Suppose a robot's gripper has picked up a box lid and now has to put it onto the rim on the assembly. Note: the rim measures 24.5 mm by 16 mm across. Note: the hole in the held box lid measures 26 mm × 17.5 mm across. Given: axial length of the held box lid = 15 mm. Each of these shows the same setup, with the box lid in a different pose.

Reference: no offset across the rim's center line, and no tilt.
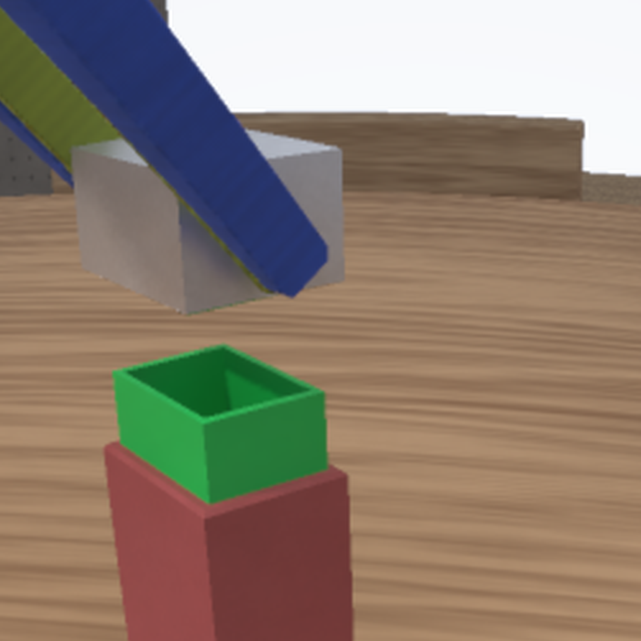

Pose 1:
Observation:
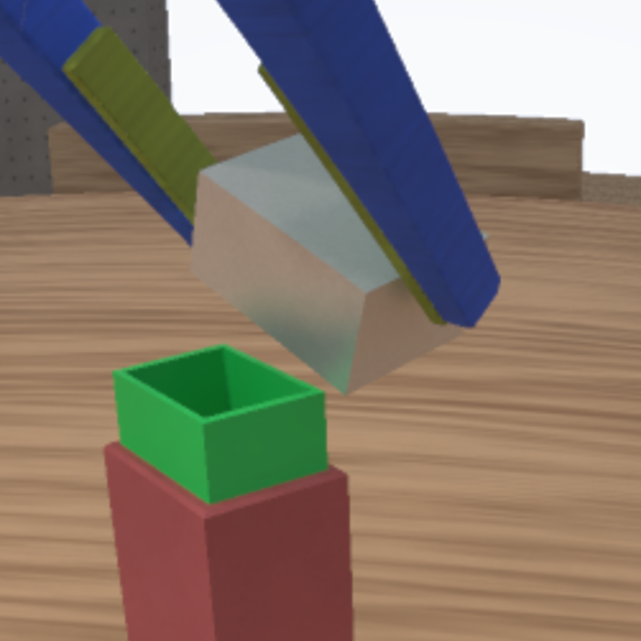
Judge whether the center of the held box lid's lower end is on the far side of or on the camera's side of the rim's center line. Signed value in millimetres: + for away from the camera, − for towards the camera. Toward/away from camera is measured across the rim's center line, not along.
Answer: 6
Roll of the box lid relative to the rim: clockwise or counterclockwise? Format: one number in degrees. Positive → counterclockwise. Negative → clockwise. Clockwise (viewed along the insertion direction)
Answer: 11
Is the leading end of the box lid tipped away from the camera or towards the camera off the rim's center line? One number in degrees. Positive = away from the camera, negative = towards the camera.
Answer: 23
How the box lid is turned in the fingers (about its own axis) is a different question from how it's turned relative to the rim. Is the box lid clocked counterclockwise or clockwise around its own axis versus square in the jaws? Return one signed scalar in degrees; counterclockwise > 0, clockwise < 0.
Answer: -2
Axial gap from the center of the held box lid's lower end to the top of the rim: 7 mm

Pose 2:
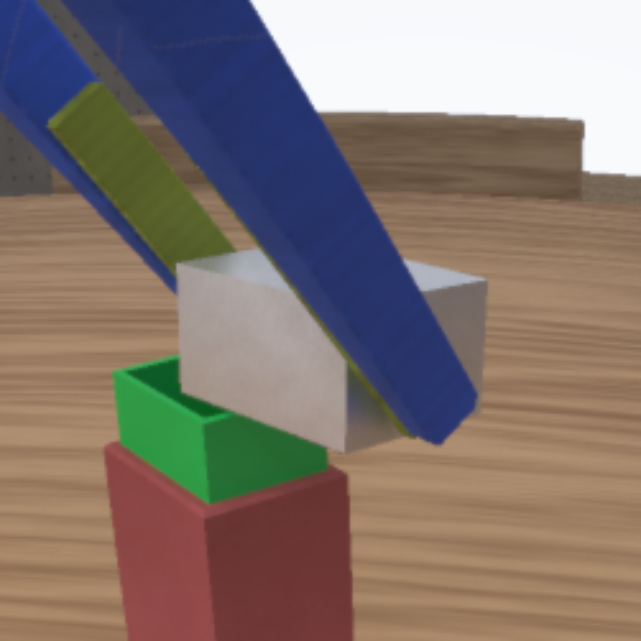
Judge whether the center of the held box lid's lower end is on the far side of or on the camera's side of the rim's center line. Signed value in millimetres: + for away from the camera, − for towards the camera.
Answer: -13
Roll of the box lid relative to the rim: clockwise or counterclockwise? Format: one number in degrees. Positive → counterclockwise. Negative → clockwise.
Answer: 8
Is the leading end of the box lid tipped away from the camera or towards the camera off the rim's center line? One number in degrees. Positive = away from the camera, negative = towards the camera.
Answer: -2
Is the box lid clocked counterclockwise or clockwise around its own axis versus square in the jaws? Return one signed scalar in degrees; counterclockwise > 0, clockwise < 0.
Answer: 8
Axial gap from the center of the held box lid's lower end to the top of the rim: 1 mm

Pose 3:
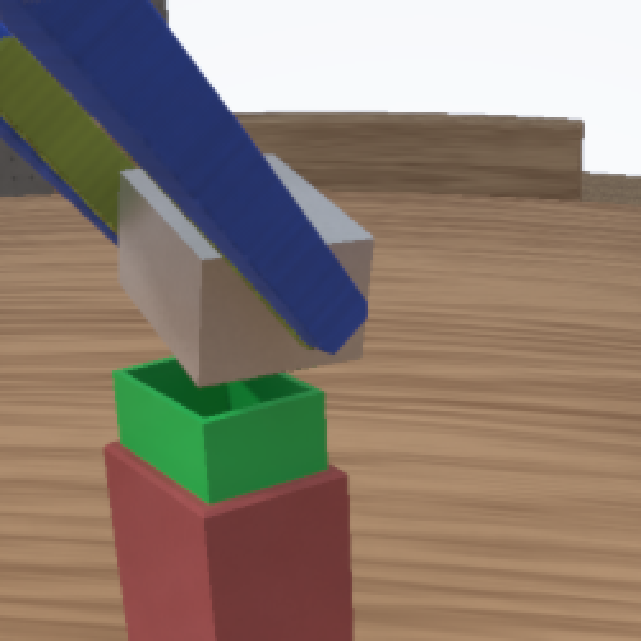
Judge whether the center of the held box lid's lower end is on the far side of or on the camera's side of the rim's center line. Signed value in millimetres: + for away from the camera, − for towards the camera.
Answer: 1
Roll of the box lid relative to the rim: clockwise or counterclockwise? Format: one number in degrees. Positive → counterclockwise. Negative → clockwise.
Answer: -7
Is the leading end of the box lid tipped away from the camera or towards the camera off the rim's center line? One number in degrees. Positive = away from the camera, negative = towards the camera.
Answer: 10
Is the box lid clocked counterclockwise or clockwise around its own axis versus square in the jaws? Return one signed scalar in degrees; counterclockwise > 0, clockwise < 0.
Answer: -7
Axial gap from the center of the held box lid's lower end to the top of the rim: 7 mm

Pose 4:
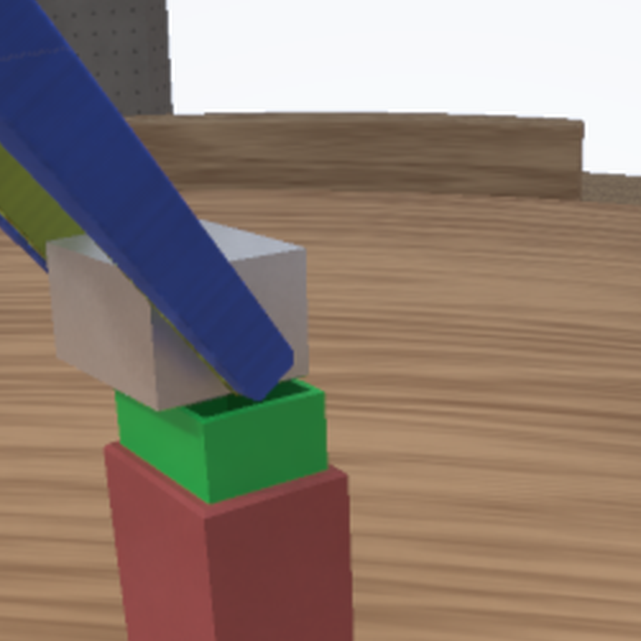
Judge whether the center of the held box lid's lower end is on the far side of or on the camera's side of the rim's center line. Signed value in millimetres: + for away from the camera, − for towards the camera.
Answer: 2
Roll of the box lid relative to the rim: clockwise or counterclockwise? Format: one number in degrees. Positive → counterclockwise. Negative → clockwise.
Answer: 1
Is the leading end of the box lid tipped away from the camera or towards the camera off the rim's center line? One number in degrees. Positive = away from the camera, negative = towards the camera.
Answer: -1
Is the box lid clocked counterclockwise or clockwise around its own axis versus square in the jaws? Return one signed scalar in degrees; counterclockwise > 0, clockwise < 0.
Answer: 0
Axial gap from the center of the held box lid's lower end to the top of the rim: 1 mm

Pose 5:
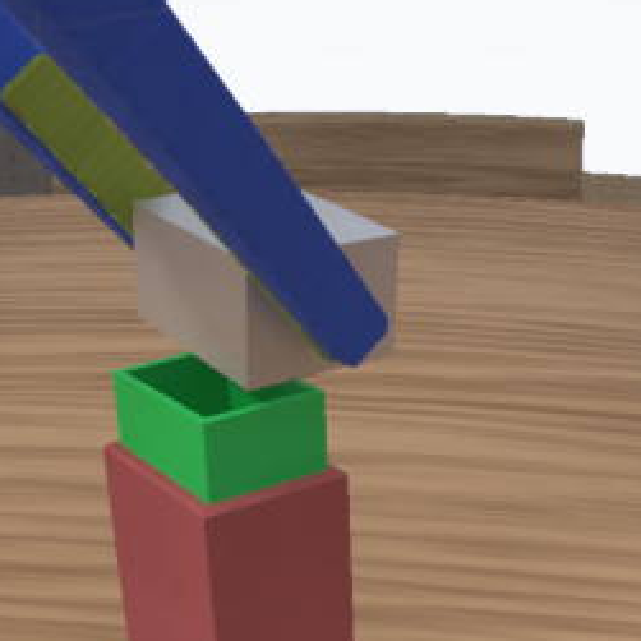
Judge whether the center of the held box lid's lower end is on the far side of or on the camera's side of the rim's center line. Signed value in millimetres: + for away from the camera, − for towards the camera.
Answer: 4
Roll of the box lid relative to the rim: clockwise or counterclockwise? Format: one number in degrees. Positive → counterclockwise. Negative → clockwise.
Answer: 0
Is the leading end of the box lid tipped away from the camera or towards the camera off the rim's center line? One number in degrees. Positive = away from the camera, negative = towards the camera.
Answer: 5
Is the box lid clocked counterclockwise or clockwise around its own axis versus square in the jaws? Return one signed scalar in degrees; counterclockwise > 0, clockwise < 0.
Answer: 0
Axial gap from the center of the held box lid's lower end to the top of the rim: 4 mm

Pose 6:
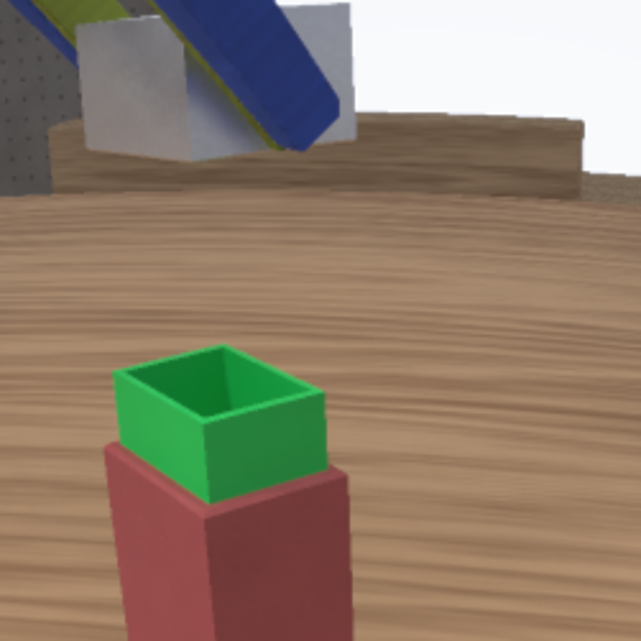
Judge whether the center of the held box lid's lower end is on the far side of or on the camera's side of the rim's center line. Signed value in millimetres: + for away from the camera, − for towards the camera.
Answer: 1
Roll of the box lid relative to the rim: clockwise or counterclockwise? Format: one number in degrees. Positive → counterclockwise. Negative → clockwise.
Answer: 0
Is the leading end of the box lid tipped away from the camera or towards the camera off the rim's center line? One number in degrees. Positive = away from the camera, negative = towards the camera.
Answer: -3
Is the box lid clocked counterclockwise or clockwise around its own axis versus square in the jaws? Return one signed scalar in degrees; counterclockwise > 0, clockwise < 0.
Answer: 0
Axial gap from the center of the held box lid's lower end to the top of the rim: 29 mm

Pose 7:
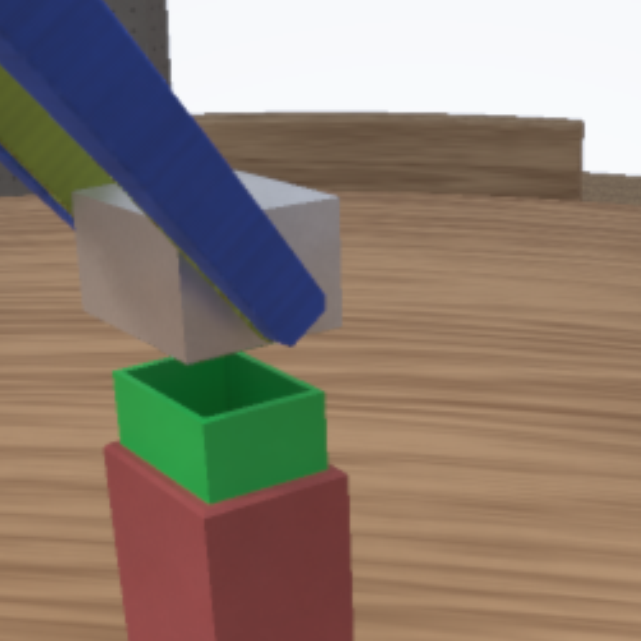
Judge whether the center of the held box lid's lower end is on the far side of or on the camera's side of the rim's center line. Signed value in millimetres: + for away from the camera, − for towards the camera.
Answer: 0
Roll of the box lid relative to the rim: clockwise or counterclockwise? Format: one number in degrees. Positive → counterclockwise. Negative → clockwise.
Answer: 0
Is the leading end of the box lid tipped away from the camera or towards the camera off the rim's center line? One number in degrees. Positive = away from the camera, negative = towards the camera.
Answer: 0
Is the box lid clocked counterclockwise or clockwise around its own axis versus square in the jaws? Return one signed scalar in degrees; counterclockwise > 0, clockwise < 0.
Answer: 0
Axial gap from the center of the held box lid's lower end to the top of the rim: 8 mm
